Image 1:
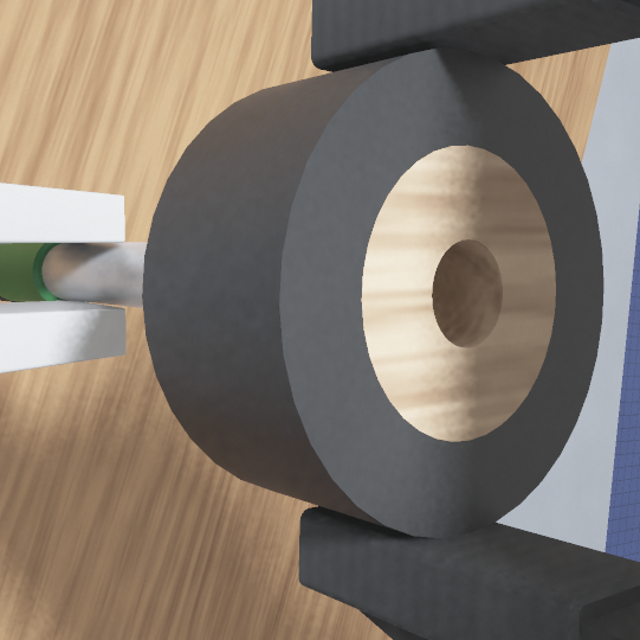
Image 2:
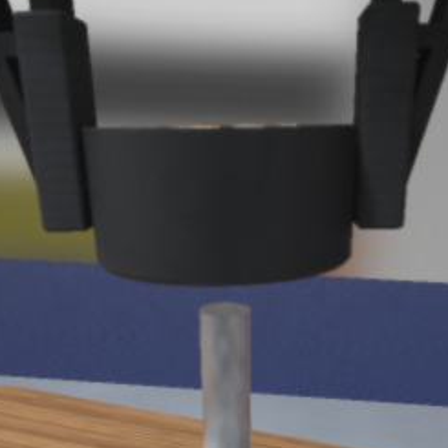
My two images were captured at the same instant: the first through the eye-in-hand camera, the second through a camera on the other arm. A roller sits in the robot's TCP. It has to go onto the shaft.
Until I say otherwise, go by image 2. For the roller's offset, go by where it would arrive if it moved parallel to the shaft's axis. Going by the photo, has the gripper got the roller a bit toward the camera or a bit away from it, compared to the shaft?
A bit toward the camera, 1.8 mm.
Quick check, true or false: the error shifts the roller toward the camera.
True
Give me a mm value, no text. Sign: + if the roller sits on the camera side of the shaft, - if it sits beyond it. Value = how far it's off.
1.8
